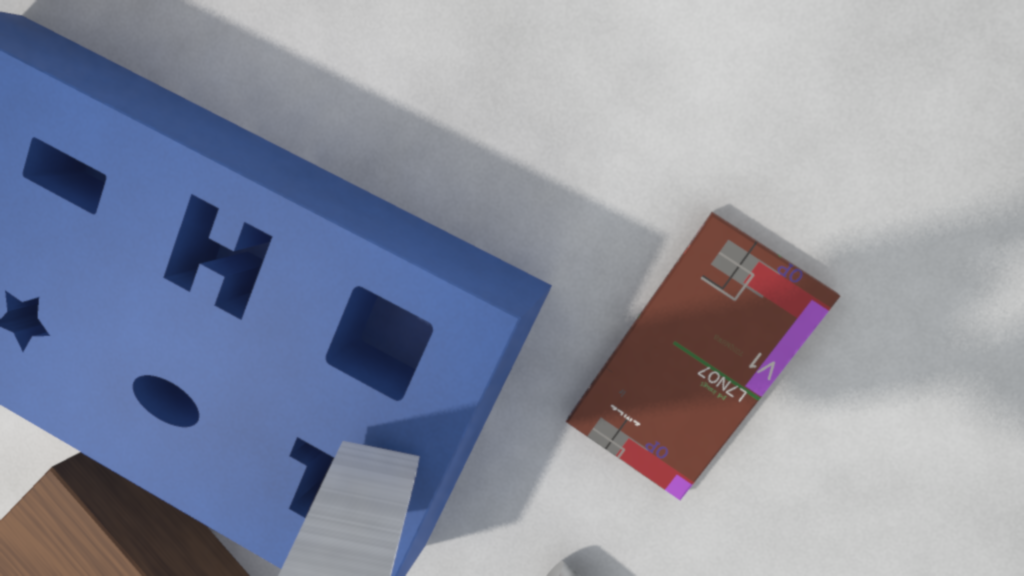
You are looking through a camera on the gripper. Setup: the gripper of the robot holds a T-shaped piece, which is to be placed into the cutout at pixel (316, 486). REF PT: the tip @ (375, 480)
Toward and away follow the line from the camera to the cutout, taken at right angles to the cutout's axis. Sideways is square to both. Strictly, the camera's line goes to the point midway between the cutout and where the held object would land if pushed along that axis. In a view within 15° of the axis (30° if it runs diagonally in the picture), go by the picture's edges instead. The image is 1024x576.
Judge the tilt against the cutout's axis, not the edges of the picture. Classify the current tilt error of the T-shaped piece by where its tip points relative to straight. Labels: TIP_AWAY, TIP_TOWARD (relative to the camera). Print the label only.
TIP_AWAY

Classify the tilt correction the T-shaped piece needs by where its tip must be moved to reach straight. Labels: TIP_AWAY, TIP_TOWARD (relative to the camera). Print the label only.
TIP_TOWARD

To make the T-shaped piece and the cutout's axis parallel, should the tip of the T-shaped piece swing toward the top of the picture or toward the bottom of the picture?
Down

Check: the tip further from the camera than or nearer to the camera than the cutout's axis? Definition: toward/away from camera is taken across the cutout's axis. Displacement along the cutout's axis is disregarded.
Nearer

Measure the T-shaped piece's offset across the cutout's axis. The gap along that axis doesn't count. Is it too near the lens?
Yes

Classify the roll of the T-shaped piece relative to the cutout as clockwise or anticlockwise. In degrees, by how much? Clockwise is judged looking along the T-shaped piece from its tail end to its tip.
Anticlockwise, 12°

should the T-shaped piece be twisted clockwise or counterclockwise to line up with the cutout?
clockwise
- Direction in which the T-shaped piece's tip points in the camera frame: [0.00, -0.25, 0.97]
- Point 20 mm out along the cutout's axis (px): (269, 530)
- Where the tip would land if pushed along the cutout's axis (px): (378, 477)
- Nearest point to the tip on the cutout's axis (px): (313, 490)
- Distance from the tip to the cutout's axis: 15.0 mm
